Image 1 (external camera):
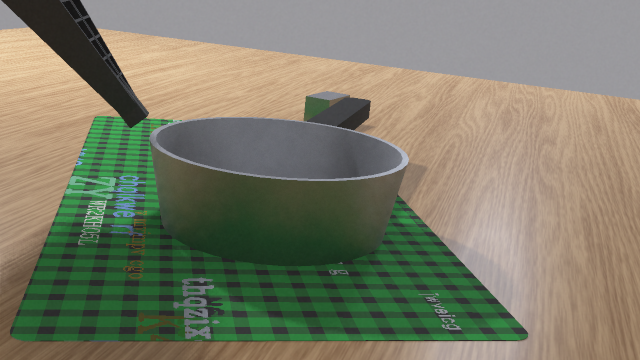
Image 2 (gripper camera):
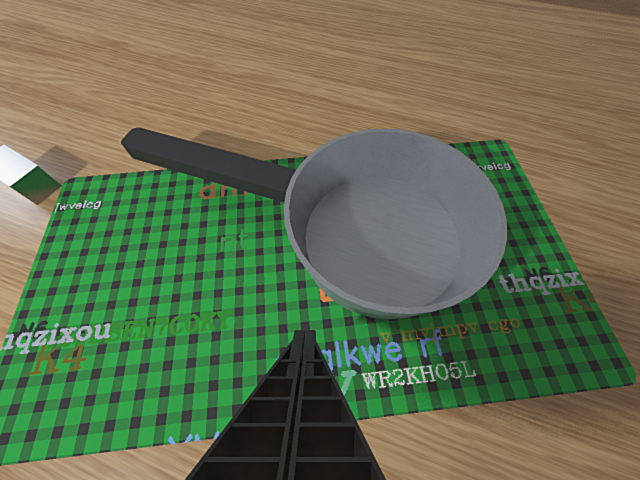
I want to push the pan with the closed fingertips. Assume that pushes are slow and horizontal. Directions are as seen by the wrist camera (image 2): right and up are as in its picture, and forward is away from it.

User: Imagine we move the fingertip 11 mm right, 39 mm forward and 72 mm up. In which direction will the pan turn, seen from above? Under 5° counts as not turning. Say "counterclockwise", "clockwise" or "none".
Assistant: clockwise

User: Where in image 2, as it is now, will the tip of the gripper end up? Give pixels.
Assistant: (324, 215)

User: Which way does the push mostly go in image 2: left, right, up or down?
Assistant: up

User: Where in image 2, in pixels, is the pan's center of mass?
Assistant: (370, 224)

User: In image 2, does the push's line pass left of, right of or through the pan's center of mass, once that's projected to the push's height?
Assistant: Left of it

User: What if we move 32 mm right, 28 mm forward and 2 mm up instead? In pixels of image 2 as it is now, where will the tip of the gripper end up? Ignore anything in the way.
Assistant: (356, 323)

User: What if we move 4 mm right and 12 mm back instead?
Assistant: (311, 348)

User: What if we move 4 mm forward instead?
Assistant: (305, 338)

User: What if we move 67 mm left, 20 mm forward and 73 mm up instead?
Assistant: (198, 211)

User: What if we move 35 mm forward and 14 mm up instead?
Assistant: (307, 302)

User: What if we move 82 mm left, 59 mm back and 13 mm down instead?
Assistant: (66, 433)

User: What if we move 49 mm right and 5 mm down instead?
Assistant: (394, 350)
